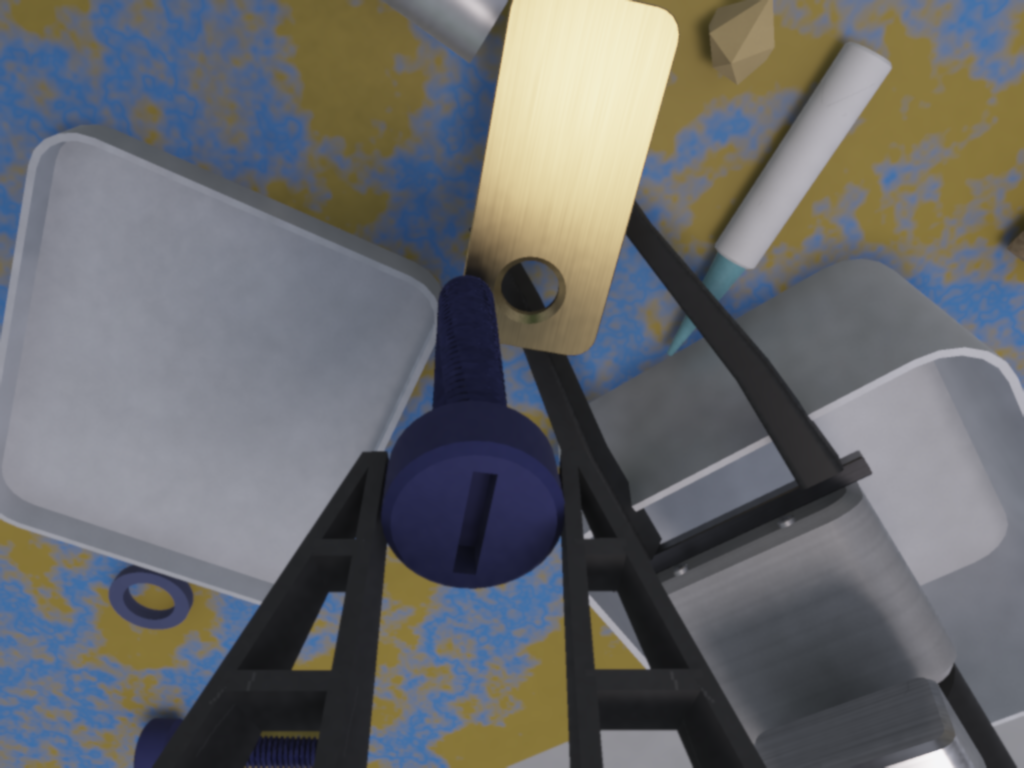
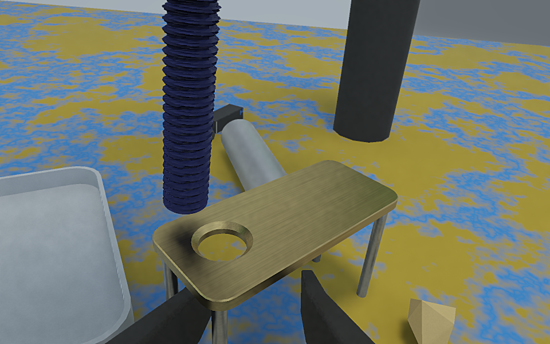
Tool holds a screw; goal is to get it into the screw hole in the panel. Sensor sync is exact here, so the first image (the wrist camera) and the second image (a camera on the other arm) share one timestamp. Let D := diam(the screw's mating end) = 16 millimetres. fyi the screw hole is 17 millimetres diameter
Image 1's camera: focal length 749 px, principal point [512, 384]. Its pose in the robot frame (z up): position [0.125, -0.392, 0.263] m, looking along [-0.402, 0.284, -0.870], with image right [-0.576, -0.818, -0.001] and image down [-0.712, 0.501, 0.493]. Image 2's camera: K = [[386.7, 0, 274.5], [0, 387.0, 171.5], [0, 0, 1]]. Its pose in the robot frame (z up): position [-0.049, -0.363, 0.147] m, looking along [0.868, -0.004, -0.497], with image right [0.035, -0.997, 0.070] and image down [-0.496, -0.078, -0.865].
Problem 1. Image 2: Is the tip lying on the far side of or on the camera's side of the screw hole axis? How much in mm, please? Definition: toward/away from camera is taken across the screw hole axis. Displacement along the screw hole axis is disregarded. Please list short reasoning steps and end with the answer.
Image 2: tip at [185, 202], screw hole at [222, 239]
Image 1: tip at [466, 300], screw hole at [529, 291]
Let g be the gap along the axis, d the offset away from image 2's camera, and s the offset to the right in image 2
s ≈ -12.3 mm
In image 2 it looks 13.5 mm out along the axis: 0.77 g + 0.64 d + 0.04 s = 13.5
In image 1 it looks 1.7 mm out along the axis: 0.38 g - 0.67 d - 0.64 s = 1.7
Solving: g = 7.1 mm, d = 13.3 mm
Answer: far side, 13.3 mm
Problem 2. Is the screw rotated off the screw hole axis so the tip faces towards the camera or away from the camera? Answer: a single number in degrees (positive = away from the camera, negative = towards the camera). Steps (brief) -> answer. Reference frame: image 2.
If it were straight, the screw would be seen about 56° from end-on
It's seen about 54° from end-on
Its back end leans 56 - 54 = 2° towards the camera, so its tip points away from the camera
Answer: 2
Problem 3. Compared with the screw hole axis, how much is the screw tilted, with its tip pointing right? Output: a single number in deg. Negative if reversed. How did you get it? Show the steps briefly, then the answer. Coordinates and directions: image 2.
Tip at [185, 202]
50 mm back along its center line: [190, 62]
If it were straight, that would be at [177, 60]
The difference has a component of 12.4 px right
At about 3.53 px/mm, that's 12.4 / 3.53 = 3.5 mm
Its back end leans asin(3.5 / 50) = 4° that way, so its tip points left
Answer: -4
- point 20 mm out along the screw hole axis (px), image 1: [531, 319]
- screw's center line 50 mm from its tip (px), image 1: [469, 382]
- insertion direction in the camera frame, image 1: [0.00, -0.49, 0.87]
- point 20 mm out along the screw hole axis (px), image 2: [222, 190]
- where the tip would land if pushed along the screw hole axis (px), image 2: [186, 218]
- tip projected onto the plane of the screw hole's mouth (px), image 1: [467, 290]
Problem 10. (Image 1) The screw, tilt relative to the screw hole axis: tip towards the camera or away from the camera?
away
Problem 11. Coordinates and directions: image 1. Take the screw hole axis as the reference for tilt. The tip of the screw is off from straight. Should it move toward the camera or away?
toward
